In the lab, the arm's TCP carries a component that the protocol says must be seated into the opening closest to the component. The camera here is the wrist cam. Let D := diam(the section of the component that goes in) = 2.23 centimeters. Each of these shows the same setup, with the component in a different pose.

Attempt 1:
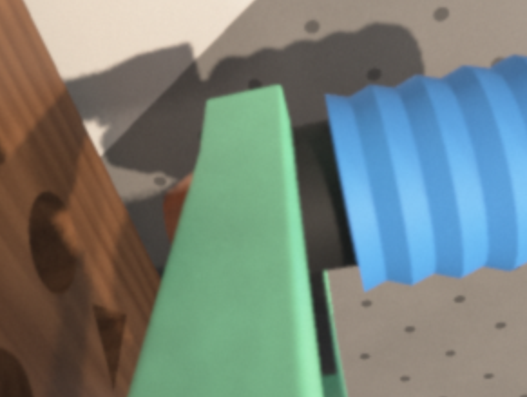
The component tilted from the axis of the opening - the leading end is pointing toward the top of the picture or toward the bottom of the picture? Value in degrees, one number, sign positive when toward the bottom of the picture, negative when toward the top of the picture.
0
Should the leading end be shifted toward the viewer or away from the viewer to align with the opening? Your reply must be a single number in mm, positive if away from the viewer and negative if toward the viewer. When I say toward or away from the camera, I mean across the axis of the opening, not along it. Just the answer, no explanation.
0

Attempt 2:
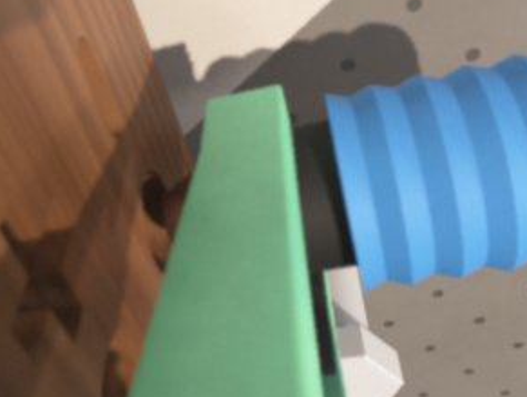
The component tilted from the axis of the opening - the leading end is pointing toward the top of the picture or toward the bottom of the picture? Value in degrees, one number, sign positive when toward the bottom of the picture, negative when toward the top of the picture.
0
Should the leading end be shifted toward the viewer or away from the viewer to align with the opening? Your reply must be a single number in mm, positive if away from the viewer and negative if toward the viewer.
0

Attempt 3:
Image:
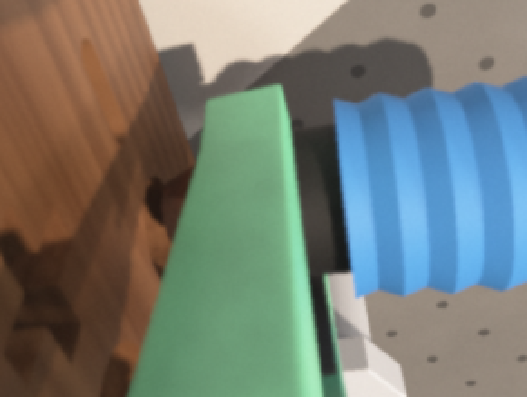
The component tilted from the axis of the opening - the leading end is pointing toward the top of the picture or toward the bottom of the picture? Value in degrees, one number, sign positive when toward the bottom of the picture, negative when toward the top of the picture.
-4
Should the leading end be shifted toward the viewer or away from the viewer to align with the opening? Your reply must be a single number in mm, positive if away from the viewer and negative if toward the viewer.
-3

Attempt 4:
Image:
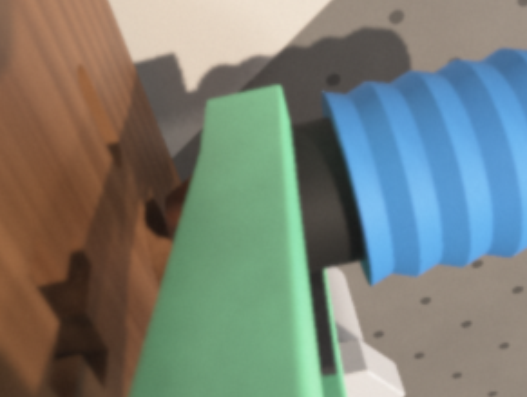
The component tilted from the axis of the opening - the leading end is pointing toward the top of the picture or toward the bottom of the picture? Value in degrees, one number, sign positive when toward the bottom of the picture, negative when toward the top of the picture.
-1
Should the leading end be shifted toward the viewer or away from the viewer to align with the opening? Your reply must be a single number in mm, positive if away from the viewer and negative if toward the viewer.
-1

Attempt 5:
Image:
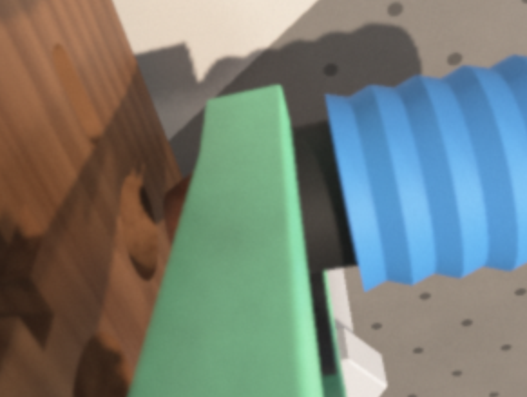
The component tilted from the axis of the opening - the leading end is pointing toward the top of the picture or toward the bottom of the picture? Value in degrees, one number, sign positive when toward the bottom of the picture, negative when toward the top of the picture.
0
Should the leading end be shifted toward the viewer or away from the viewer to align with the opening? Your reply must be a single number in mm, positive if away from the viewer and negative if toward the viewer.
0

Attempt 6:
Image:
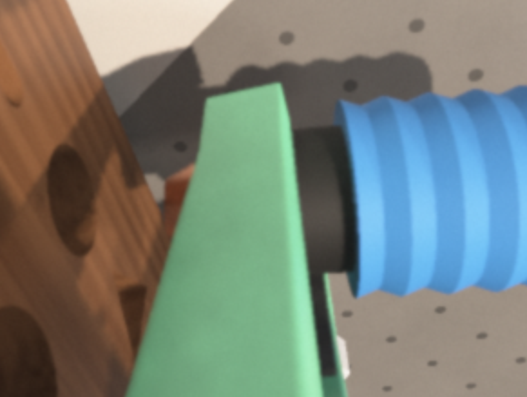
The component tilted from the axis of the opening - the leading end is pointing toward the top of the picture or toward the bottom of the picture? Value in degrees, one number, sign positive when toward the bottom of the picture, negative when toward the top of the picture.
-7
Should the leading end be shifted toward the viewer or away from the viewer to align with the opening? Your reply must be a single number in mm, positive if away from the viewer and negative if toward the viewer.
-9

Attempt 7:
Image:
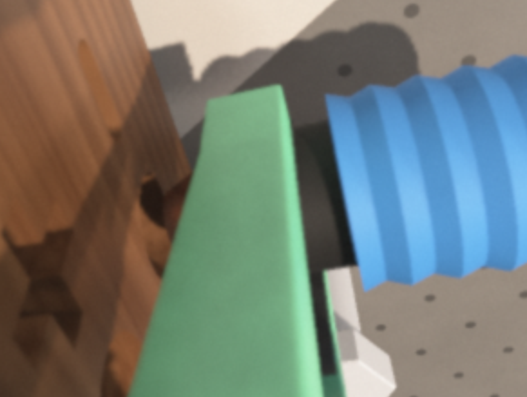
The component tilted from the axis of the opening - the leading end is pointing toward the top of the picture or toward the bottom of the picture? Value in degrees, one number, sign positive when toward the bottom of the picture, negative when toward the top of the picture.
1
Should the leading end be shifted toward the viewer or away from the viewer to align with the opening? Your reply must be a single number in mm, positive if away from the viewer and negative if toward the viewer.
0

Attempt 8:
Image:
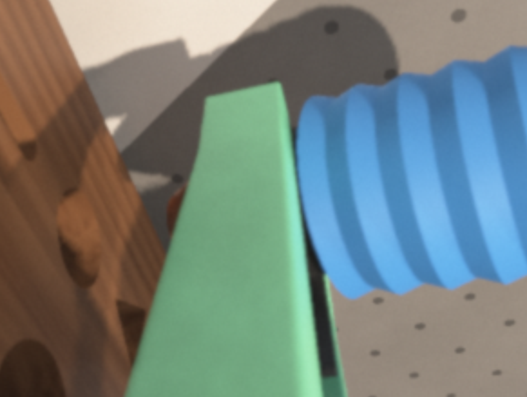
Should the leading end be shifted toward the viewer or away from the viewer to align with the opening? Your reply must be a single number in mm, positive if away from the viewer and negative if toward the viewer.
-3
